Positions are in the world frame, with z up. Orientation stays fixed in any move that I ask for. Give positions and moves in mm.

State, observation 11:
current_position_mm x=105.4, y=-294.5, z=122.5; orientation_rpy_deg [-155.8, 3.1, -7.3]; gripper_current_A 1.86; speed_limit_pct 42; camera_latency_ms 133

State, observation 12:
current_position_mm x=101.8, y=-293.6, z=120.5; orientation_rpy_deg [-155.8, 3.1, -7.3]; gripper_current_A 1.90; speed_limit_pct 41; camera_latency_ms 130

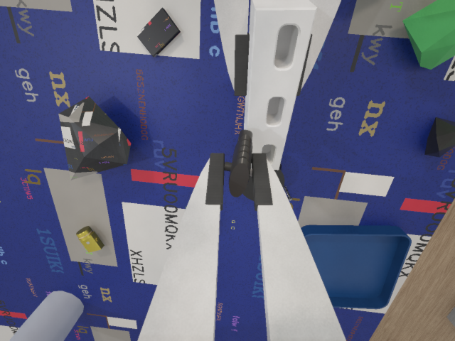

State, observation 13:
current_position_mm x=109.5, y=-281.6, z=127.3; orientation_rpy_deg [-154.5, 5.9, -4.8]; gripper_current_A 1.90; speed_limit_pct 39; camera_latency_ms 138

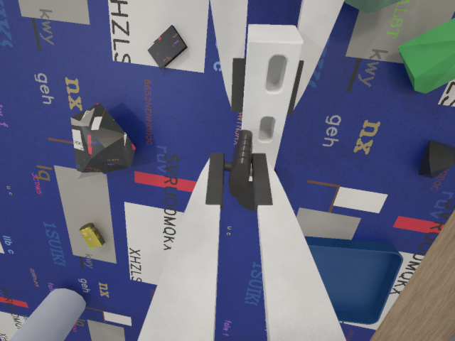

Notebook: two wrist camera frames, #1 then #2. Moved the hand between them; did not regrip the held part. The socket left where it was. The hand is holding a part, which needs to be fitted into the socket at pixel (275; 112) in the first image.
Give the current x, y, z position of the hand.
x=109.5, y=-281.6, z=127.3
